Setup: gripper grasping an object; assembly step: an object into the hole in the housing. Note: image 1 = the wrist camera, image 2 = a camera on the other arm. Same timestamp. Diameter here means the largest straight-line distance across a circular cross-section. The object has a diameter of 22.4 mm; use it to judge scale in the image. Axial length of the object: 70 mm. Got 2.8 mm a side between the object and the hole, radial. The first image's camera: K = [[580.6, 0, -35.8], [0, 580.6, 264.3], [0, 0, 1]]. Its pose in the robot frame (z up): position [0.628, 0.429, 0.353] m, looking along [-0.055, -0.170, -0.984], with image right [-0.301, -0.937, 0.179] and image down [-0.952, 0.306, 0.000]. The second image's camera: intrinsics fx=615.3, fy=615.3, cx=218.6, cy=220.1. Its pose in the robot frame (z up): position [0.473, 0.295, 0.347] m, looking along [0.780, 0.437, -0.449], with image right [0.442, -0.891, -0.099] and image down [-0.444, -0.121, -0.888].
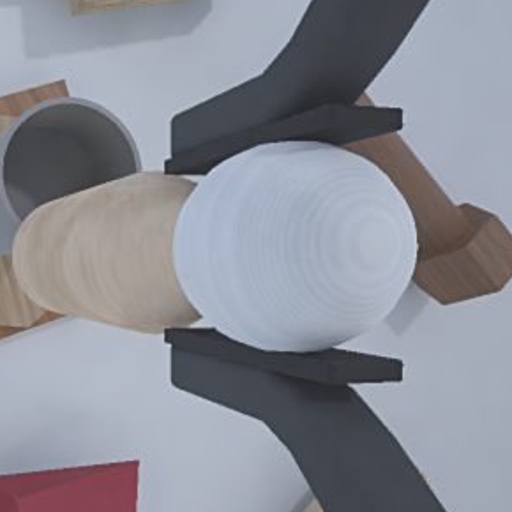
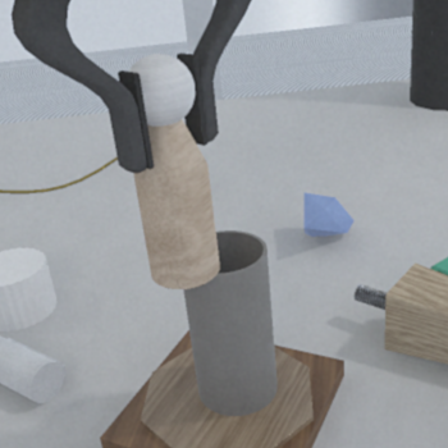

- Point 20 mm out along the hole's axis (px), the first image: [114, 154]
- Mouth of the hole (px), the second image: [222, 251]
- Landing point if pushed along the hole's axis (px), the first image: [66, 256]
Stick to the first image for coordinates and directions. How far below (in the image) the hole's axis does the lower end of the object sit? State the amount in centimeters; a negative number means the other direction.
1.57
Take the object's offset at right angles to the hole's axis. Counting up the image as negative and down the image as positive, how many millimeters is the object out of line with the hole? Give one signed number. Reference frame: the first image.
+15.7 mm
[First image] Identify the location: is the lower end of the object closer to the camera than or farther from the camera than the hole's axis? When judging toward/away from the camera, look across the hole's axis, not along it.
Closer
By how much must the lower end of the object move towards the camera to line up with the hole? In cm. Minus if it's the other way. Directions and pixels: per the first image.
-0.49
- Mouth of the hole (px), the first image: [71, 173]
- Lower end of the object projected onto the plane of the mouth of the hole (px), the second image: [185, 271]
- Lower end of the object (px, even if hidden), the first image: [66, 256]
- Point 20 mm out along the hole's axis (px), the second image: [216, 198]
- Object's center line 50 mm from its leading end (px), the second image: [164, 124]
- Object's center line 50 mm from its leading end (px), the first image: [221, 249]
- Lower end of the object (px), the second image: [185, 271]
